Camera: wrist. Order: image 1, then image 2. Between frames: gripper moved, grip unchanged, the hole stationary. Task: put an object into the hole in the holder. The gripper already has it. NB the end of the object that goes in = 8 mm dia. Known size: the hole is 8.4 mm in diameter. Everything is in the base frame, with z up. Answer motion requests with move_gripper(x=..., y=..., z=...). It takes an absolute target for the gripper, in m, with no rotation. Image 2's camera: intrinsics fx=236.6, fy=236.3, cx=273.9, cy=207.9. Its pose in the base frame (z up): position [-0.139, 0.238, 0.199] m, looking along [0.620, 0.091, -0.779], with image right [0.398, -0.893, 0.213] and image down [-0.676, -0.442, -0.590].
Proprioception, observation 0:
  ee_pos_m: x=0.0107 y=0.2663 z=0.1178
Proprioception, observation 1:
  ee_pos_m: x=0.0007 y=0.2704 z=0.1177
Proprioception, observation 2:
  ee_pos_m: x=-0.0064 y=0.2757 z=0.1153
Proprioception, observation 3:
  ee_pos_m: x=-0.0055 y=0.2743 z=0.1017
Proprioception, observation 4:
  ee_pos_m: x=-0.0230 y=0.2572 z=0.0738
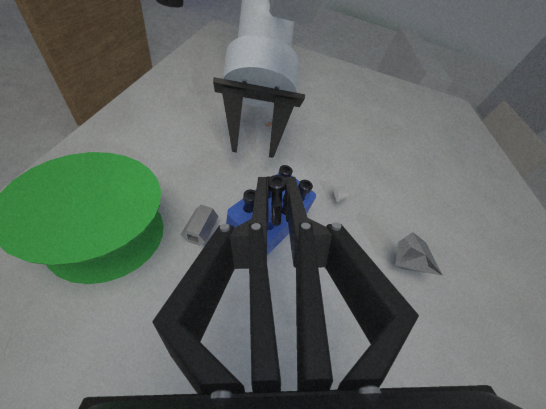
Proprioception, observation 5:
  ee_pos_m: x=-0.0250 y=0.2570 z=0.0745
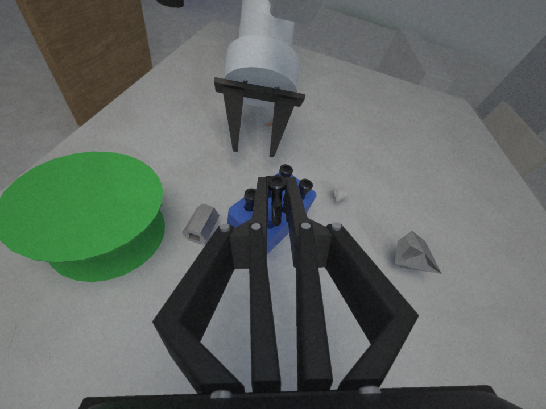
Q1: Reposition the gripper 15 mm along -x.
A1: move_gripper(x=-0.0400, y=0.2570, z=0.0745)
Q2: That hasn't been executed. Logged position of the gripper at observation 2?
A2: x=-0.0064 y=0.2757 z=0.1153
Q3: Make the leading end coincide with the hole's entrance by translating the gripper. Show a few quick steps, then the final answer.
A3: Now at x=-0.0250 y=0.2570 z=0.0745
Move by x=-0.0021 y=0.0047 z=-0.0042
x: -0.0250 - 0.0021 = -0.0271
y: 0.2570 + 0.0047 = 0.2617
z: 0.0745 - 0.0042 = 0.0703
=> move_gripper(x=-0.0271, y=0.2617, z=0.0703)
